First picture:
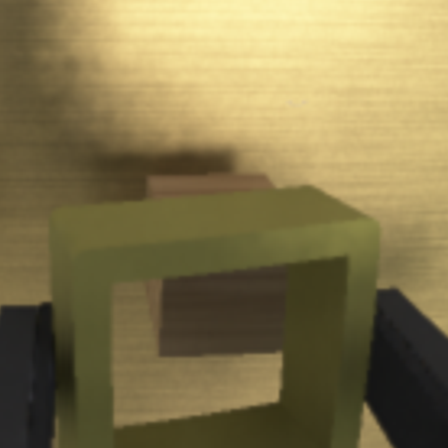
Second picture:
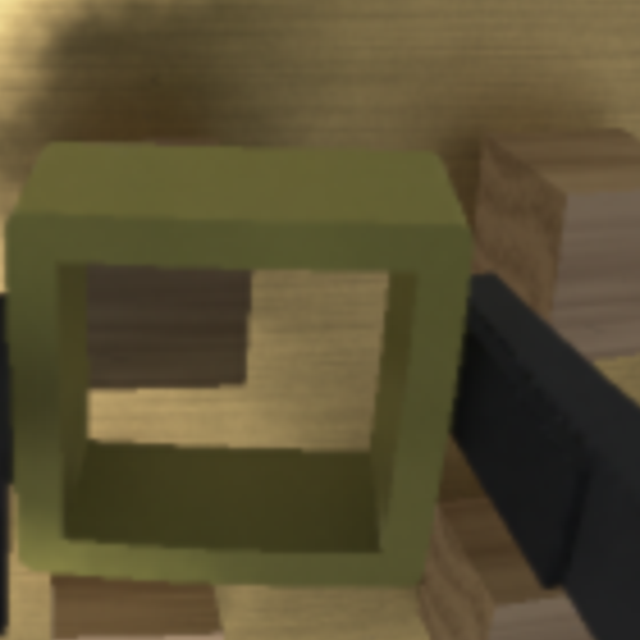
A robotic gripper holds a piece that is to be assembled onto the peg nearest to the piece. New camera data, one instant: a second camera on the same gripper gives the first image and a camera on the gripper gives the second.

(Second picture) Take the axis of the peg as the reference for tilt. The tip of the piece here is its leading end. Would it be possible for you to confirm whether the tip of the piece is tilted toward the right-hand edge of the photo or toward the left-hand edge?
It is tilted toward the right-hand edge.

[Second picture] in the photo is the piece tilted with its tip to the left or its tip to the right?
right

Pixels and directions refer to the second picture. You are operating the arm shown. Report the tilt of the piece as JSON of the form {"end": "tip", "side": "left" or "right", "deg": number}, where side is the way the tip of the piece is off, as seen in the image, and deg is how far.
{"end": "tip", "side": "right", "deg": 11.2}

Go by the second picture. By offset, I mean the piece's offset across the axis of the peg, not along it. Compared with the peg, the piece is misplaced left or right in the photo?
Right

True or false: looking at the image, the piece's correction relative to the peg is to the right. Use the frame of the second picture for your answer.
False
